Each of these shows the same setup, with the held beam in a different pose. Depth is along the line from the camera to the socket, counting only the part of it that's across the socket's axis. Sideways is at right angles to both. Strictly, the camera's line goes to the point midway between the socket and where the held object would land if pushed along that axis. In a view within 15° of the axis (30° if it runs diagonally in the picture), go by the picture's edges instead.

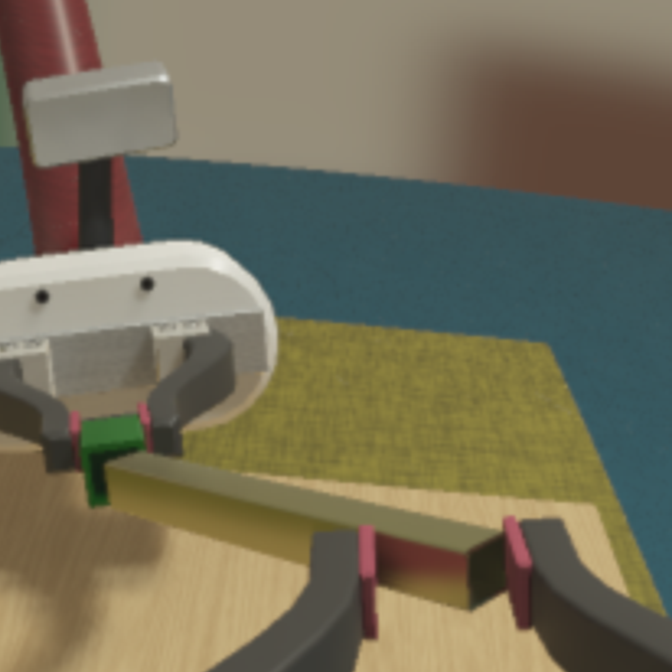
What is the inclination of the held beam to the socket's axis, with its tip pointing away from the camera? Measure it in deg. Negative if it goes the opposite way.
3
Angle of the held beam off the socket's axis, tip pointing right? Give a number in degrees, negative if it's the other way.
-33
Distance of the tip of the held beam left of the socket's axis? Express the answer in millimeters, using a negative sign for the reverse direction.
-2.3
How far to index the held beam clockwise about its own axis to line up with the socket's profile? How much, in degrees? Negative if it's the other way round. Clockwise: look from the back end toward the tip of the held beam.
0
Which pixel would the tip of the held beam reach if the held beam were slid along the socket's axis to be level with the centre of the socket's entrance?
(122, 447)
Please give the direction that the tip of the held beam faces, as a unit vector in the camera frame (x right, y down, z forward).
[-0.70, -0.11, 0.70]
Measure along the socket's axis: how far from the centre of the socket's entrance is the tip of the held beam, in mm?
23.8 mm

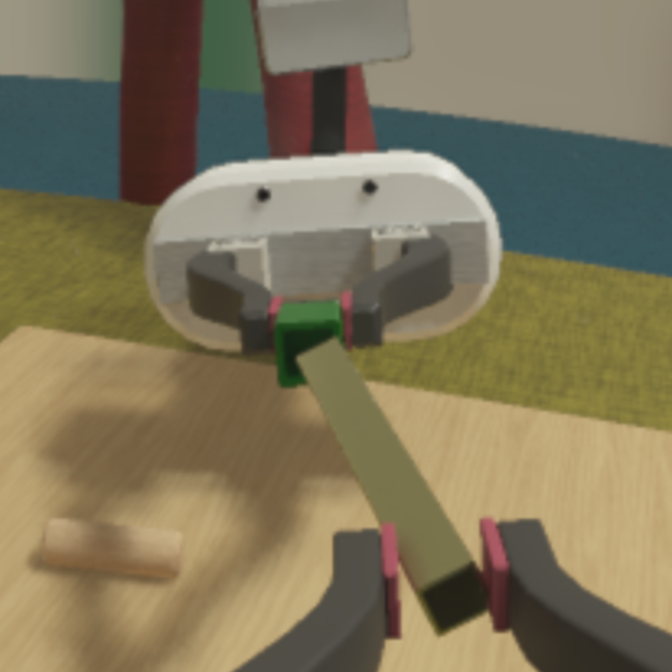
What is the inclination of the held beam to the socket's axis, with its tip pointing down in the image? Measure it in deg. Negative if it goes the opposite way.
-7
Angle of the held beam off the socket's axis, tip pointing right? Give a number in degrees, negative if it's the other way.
-13
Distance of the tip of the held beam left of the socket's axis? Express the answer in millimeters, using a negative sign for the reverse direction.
-3.8
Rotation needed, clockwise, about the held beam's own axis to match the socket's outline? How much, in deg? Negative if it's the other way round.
21
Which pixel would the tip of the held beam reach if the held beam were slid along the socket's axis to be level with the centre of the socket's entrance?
(326, 357)
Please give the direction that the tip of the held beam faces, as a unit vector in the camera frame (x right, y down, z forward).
[-0.20, -0.41, 0.89]
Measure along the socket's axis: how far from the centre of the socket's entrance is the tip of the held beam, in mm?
Hard to tell from nearly end-on: roughly 0 to 12 mm. A side view would settle it.

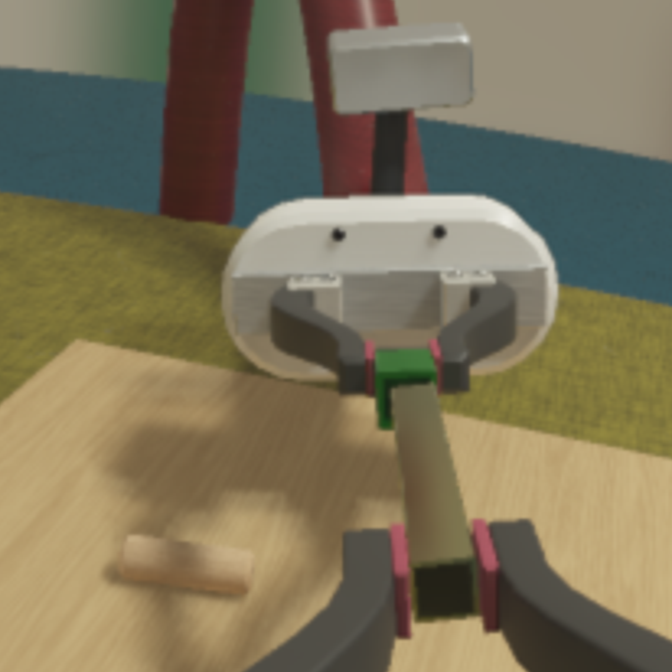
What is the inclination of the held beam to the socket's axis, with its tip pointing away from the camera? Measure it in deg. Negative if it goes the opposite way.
0
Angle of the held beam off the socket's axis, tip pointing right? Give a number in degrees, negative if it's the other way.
0
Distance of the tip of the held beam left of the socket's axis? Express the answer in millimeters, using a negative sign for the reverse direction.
-1.4
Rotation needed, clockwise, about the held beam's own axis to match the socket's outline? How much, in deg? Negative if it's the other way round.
5
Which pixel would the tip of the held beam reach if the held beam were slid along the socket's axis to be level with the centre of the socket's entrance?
(409, 377)
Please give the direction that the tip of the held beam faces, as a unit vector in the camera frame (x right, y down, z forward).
[0.03, -0.30, 0.95]
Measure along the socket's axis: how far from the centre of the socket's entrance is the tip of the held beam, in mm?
Hard to tell at this size: roughly 1 to 29 mm. A closer look would help.

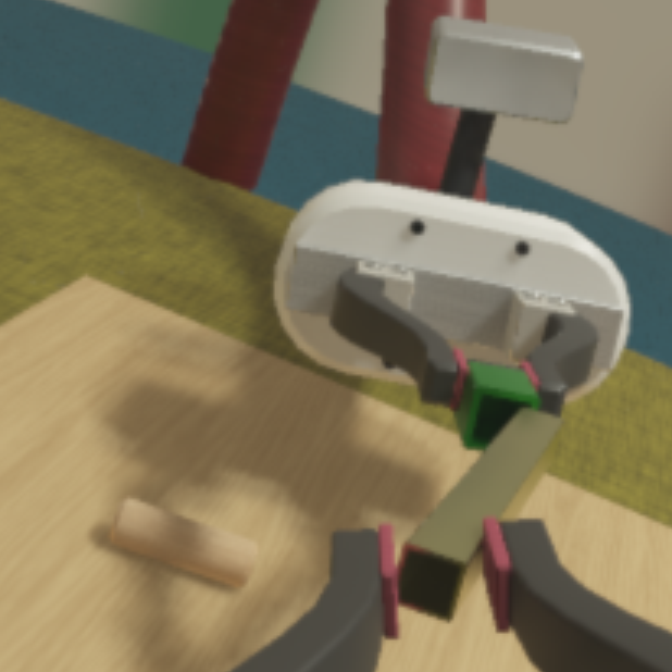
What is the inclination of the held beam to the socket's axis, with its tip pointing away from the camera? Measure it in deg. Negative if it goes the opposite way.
12
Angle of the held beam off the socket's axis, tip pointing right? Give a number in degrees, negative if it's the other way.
15
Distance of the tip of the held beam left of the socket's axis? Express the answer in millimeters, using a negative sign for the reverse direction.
-6.2
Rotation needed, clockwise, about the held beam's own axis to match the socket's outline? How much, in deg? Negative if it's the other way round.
-1
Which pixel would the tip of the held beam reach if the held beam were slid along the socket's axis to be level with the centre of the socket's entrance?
(535, 431)
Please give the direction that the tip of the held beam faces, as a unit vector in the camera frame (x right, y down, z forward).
[0.35, -0.22, 0.91]
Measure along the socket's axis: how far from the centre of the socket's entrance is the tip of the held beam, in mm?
2.0 mm

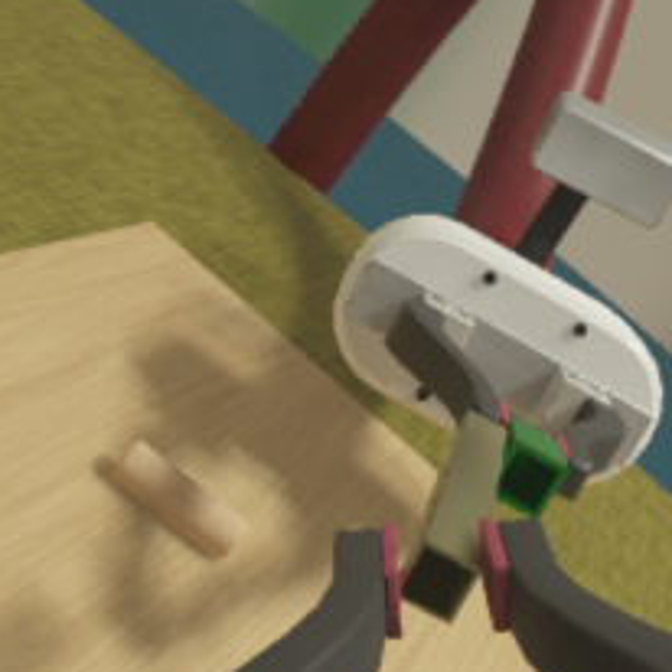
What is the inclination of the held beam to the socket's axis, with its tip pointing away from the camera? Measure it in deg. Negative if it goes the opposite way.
4
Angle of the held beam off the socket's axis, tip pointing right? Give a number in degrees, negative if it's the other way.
5
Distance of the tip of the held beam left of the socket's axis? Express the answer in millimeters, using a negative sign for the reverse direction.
9.1
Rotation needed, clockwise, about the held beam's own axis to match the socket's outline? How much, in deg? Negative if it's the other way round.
3
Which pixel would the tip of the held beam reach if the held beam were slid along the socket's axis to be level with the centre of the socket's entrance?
(476, 432)
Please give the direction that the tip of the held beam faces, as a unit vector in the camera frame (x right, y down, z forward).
[0.20, -0.21, 0.96]
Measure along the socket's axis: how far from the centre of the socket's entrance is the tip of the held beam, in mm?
5.1 mm

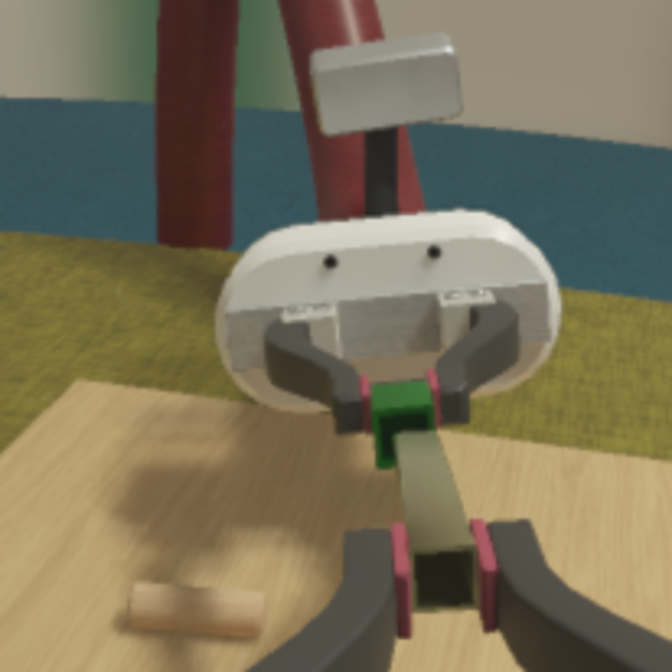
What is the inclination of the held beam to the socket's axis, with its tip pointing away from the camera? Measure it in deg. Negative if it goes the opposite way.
7
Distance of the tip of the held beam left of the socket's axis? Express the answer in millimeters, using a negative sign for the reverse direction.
-2.0
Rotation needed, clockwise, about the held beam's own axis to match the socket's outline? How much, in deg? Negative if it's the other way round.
-2
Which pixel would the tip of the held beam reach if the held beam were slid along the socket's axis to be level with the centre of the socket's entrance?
(413, 436)
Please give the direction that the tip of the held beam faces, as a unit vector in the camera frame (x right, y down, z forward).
[0.04, -0.16, 0.99]
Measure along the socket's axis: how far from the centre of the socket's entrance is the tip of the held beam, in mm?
12.8 mm

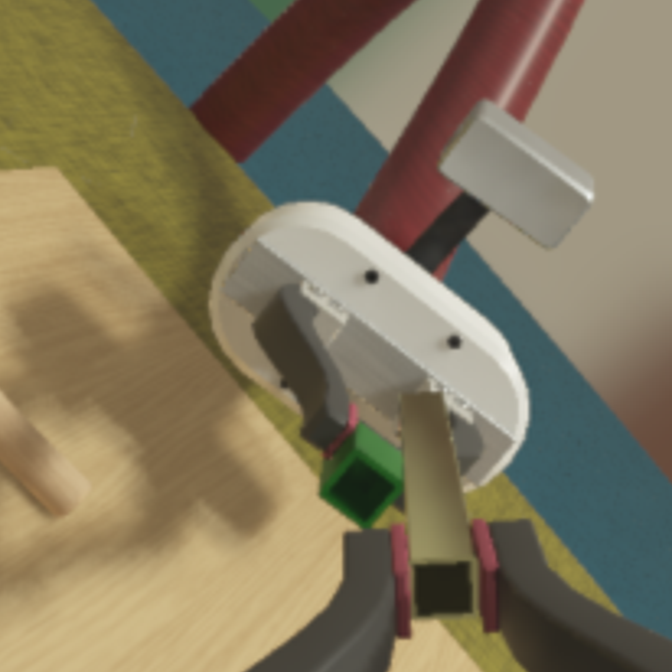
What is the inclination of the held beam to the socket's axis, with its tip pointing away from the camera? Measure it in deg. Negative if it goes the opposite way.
0
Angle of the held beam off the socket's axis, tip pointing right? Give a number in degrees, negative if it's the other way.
0
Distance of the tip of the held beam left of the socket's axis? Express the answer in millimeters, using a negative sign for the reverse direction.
-14.0
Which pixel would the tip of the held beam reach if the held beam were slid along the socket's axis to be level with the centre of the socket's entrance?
(422, 413)
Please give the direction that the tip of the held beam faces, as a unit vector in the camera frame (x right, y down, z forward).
[0.05, -0.28, 0.96]
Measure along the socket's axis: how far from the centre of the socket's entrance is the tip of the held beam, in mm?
0.2 mm
